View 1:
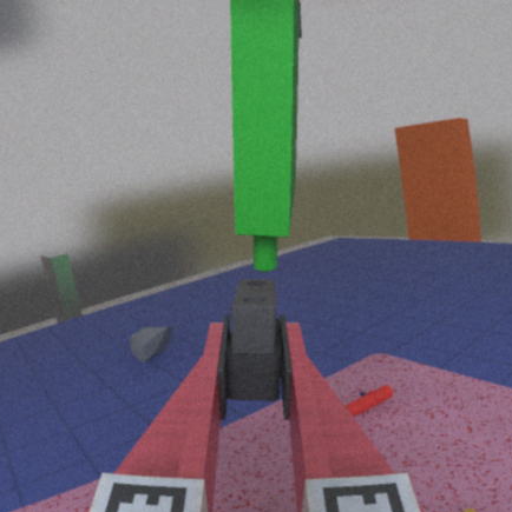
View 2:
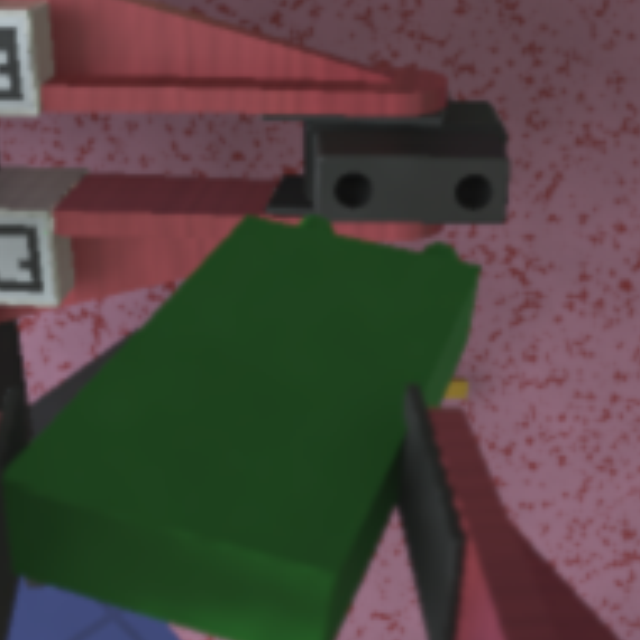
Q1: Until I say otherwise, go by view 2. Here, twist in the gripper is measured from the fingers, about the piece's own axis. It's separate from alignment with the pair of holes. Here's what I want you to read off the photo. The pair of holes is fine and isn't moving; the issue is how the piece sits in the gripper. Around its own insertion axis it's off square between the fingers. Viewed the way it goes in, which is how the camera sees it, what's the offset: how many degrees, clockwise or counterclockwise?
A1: 5 degrees clockwise

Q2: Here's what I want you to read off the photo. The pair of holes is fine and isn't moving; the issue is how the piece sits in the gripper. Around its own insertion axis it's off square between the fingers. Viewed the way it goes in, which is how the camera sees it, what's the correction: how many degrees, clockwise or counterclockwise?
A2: 5 degrees counterclockwise

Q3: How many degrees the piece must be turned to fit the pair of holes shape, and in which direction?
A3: 5° counterclockwise

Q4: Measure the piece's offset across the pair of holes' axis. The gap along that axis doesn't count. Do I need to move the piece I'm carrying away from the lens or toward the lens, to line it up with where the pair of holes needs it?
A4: I need to move it toward the lens.

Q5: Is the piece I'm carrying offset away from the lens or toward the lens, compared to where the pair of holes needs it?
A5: It's offset away from the lens.

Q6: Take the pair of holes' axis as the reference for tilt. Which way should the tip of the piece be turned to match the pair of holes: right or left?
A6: Left

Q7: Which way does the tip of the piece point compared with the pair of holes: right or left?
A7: Right

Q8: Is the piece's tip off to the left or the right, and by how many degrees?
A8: The right, 18°

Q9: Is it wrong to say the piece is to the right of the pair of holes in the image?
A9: Yes

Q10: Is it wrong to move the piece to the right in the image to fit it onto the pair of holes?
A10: No
